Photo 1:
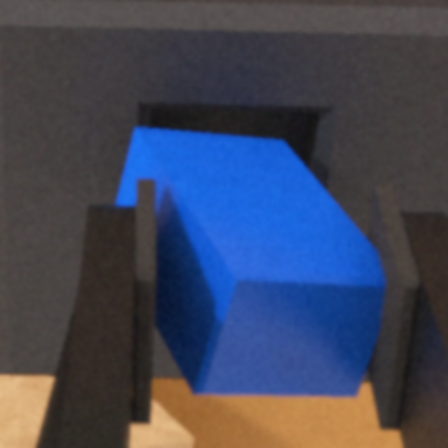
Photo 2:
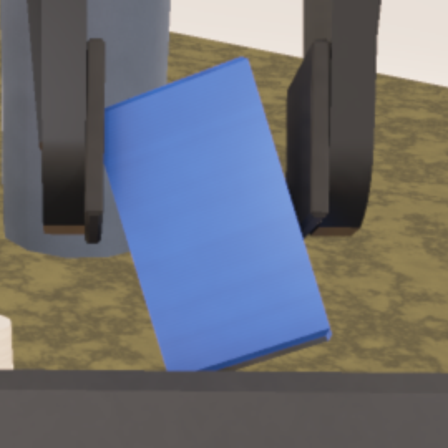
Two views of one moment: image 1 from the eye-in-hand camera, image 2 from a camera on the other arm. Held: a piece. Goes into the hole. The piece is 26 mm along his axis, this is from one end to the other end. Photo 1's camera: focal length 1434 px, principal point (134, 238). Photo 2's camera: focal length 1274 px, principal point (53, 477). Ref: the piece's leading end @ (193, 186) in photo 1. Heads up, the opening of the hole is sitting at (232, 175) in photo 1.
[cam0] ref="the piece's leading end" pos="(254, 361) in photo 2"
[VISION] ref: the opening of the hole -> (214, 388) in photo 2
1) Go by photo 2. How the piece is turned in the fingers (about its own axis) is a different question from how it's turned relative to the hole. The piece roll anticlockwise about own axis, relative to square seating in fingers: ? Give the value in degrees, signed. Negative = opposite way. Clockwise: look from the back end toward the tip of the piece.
-12.4
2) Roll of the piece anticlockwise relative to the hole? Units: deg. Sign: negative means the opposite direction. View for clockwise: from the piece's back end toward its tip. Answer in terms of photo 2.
-12.5
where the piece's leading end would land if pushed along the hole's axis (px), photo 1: (192, 173)
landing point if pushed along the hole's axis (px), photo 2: (254, 388)
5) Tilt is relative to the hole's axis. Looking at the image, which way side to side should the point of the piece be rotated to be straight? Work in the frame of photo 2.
Left
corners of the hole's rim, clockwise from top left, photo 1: (150, 114), (321, 118), (309, 233), (147, 229)
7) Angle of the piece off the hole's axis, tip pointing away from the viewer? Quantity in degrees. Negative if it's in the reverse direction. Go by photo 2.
3.2
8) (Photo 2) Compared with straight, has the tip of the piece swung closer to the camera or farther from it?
farther
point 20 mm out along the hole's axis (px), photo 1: (243, 291)
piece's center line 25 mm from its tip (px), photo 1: (292, 331)
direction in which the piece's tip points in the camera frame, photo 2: [0.29, 0.96, -0.01]
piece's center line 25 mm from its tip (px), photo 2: (178, 111)
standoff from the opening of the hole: 2.6 mm
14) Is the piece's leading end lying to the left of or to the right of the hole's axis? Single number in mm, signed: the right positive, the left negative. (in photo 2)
3.8
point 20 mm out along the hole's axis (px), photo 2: (216, 179)
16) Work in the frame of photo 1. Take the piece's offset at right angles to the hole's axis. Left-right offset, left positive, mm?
3.8 mm
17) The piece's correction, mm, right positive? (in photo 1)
3.8 mm
